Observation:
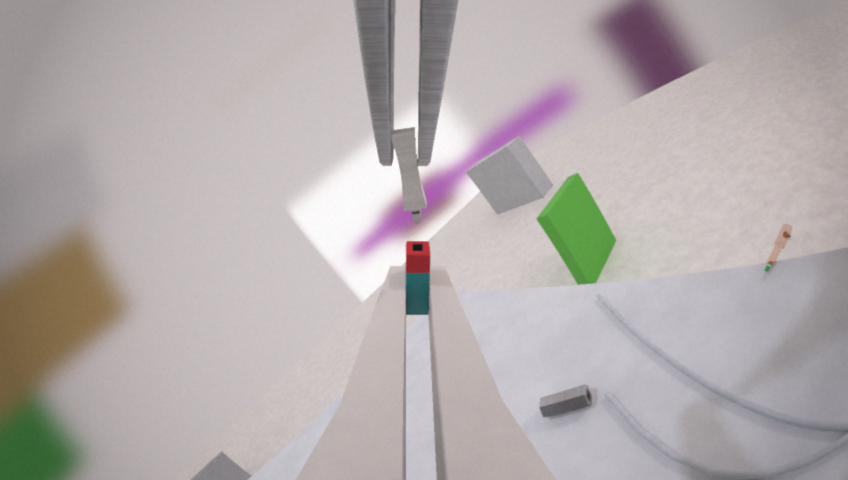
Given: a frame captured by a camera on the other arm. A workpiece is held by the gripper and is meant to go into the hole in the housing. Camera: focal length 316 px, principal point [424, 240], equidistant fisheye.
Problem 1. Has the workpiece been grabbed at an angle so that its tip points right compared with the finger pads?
yes
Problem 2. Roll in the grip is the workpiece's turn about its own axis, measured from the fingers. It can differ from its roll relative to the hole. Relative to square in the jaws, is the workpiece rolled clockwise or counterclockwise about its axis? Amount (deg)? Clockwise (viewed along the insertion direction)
Can't tell exactly from this view: somewhere between 14° clockwise and 20° counterclockwise. I'd look again from closer, or from another side.
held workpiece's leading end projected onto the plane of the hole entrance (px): [417, 251]
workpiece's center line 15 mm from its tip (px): [410, 174]
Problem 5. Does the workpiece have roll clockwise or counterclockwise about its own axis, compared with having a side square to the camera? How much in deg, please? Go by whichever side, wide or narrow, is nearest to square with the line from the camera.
Hard to tell from this view: probably between 22° clockwise and 12° counterclockwise. A closer look or another angle would help.
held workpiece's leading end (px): [417, 222]
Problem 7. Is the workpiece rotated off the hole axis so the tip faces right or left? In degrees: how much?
9° right
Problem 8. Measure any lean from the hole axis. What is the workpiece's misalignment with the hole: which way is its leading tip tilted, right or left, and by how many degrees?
Right, 9 degrees
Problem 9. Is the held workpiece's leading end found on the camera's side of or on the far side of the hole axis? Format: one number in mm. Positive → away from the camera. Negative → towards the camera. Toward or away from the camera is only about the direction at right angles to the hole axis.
-2.8
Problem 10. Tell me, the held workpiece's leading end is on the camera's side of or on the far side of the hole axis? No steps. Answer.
camera's side
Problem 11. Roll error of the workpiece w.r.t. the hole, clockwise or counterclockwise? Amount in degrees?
Hard to tell from this view: somewhere between 19° clockwise and 15° counterclockwise. A closer look or another angle would help.
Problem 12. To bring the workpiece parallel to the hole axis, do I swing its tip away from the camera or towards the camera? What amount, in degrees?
4° towards
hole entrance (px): [417, 247]
